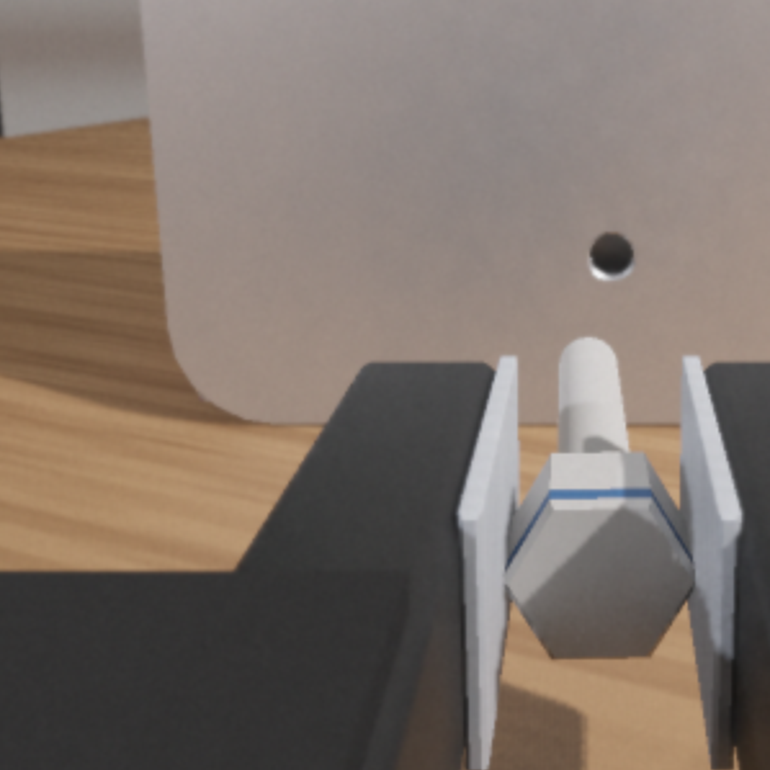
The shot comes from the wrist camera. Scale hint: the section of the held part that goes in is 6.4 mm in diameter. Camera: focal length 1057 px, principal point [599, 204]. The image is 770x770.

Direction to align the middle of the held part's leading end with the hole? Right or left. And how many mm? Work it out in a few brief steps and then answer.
Tip at [588, 365], hole at [611, 256]
Gap along the axis ≈ 45.0 mm
Pushed straight in, it lands at [591, 262]
Its miss has a component of 20.6 px left
Scale that way ≈ 6.54 px/mm
Offset = 20.6 / 6.54 = 3.1 mm
Answer: 3.1 mm right

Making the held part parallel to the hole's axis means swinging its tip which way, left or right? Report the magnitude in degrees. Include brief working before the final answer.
Tip at [588, 365]
30 mm back along its center line: [595, 484]
If it were straight, that would be at [584, 490]
The difference has a component of 11.0 px right
At about 11.99 px/mm, that's 11.0 / 11.99 = 0.9 mm
Its back end leans asin(0.9 / 30) = 2° that way, so its tip points left
Answer: 2° right

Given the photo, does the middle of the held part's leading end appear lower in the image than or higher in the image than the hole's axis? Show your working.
Tip at [588, 365], hole at [611, 256]
Gap along the axis ≈ 45.0 mm
Pushed straight in, it lands at [591, 262]
Its miss has a component of 6.4 px down in the image
Scale that way ≈ 6.34 px/mm
Offset = 6.4 / 6.34 = 1.0 mm
Answer: Lower

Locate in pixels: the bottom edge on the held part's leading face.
[588, 392]

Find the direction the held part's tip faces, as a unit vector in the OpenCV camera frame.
[-0.03, -0.18, 0.98]
